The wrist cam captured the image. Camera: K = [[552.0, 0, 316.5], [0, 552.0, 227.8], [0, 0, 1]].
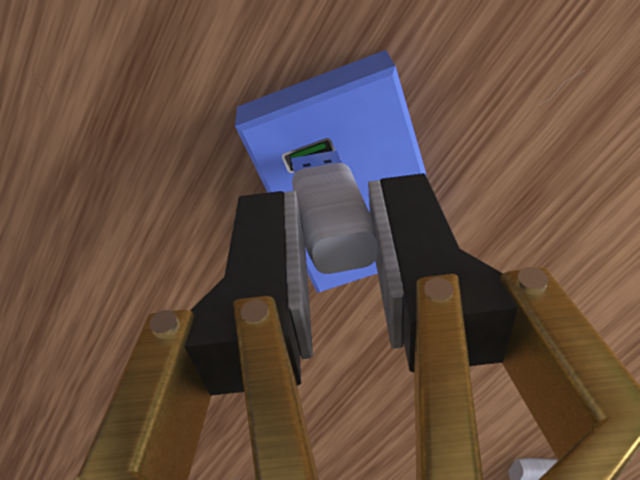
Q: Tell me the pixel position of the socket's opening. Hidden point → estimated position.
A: x=309, y=155

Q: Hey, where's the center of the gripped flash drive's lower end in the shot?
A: x=315, y=161

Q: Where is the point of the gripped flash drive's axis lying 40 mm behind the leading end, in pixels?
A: x=343, y=247

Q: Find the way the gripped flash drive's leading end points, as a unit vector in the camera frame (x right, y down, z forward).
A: [-0.14, -0.52, 0.84]

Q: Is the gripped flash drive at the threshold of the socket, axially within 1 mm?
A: no

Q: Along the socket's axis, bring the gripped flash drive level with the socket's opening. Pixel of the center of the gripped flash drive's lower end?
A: x=313, y=153

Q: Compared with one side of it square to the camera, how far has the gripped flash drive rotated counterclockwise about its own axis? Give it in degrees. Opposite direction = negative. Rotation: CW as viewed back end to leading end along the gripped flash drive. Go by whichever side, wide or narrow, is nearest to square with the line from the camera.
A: -9.6

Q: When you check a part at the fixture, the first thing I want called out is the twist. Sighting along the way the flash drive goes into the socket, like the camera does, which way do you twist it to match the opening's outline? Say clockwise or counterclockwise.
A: counterclockwise

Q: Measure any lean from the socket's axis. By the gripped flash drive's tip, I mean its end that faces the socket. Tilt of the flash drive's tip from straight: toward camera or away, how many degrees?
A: Away, 2.3°

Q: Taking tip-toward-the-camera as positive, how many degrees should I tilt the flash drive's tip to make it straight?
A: 2.3 degrees

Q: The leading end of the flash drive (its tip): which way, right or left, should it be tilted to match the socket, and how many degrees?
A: Right, 4.2°

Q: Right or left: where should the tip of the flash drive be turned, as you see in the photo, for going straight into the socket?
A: right

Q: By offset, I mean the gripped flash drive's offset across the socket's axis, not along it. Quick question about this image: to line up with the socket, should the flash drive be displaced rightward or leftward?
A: It should be displaced leftward.

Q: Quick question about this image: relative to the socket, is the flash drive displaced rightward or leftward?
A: It's displaced rightward.
